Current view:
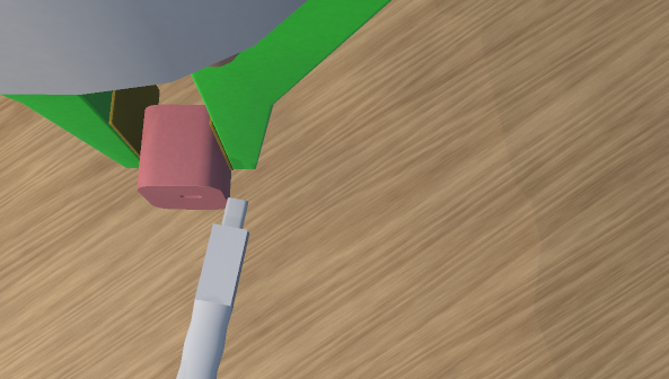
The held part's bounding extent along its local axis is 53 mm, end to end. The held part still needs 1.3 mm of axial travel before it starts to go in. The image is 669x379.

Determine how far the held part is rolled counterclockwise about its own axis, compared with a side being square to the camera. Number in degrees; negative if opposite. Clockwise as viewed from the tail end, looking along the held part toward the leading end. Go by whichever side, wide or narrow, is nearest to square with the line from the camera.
10
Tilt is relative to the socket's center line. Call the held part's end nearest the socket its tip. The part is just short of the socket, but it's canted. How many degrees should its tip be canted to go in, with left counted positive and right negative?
+10°
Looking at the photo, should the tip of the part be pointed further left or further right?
It should be pointed further left.
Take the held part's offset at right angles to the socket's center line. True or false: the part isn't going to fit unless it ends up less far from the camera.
False
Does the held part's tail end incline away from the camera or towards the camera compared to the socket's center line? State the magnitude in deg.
Away, 2°
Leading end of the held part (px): [238, 199]
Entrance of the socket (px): [190, 196]
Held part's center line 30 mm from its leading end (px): [199, 364]
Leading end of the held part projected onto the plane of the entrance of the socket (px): [238, 193]
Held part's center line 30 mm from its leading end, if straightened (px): [229, 367]
